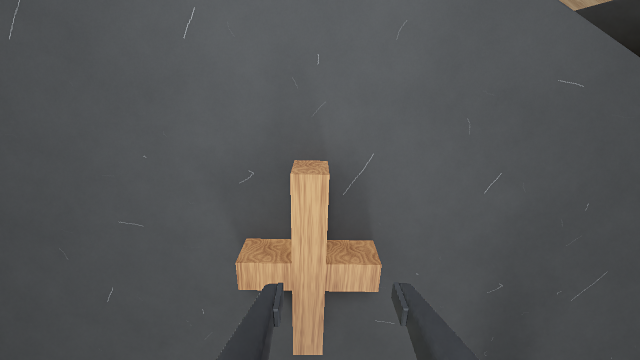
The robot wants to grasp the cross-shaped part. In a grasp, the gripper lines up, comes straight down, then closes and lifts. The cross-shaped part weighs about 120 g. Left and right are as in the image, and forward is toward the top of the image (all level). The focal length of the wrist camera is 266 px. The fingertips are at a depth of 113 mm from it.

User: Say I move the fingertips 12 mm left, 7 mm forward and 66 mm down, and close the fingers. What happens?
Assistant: The fingers miss it, and close on air.

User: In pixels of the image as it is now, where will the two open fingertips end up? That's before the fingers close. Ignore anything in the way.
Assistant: (277, 207) and (348, 207)

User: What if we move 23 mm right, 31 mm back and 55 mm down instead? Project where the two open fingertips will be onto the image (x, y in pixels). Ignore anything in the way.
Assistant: (330, 265) and (399, 265)

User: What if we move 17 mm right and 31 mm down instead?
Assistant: (322, 247) and (407, 246)

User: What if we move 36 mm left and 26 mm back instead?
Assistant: (208, 335) and (308, 334)

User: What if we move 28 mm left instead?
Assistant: (217, 290) and (326, 289)
